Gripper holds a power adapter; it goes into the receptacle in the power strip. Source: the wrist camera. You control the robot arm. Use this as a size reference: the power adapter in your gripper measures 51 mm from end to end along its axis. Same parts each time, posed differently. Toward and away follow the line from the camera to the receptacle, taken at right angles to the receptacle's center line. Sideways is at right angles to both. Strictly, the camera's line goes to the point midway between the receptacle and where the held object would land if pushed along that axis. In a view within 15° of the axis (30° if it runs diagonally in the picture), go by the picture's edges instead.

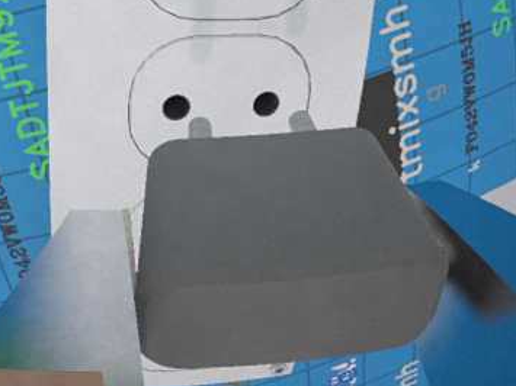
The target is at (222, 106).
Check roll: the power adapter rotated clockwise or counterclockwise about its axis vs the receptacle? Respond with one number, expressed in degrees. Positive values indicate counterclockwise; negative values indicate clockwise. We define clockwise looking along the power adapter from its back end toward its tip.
5

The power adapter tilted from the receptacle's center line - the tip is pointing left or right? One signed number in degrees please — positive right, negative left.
7

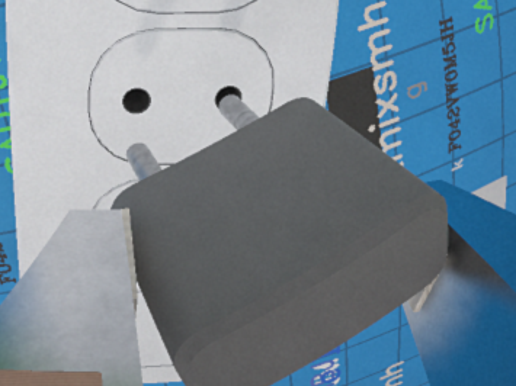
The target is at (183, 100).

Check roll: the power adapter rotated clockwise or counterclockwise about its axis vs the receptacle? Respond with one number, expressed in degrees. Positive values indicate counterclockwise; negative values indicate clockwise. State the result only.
24

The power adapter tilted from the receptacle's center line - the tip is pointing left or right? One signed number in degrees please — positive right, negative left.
-10

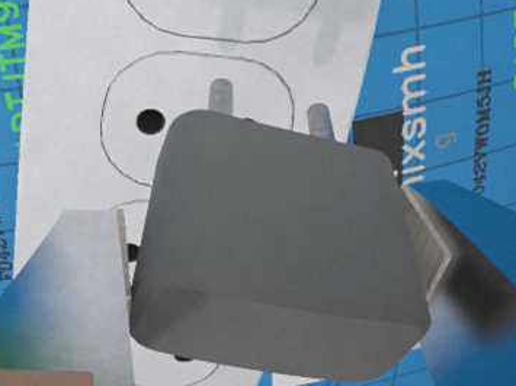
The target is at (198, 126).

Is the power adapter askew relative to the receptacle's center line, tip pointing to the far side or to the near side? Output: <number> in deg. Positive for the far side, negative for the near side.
-8

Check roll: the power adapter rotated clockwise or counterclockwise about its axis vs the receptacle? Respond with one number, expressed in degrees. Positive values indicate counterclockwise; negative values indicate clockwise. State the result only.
-7

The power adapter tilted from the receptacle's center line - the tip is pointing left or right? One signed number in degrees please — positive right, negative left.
10

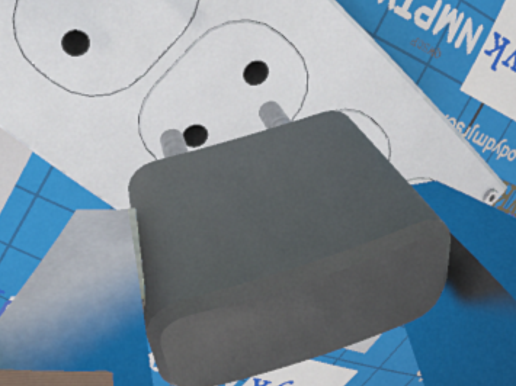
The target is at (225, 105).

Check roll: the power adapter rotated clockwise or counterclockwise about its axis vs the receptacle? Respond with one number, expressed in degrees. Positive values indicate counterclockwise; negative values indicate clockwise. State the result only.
-35

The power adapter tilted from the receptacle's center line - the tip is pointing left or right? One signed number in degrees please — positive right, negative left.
0

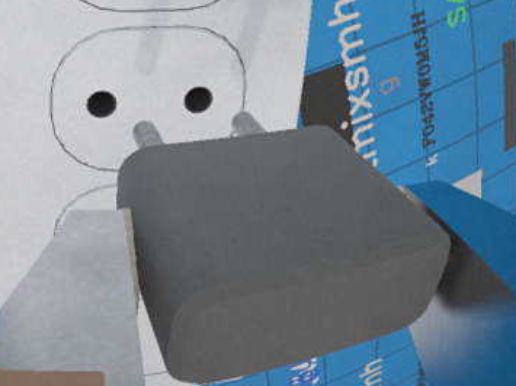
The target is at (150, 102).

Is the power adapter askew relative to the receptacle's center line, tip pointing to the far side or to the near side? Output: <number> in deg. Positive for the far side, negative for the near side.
-2

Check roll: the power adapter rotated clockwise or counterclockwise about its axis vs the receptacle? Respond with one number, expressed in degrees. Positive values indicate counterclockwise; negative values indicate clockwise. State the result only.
0

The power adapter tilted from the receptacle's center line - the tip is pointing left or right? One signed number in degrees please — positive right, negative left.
-4

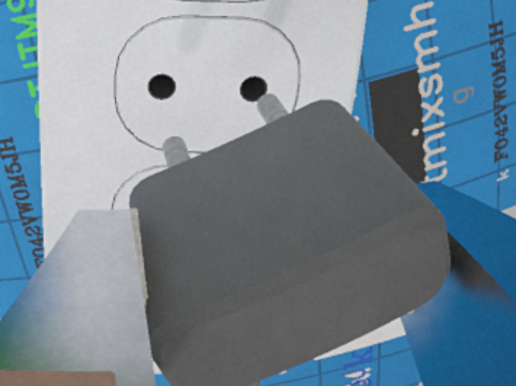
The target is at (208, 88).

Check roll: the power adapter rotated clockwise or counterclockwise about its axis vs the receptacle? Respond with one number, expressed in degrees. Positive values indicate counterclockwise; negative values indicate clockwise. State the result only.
25

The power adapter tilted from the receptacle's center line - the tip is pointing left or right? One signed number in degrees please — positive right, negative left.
-8
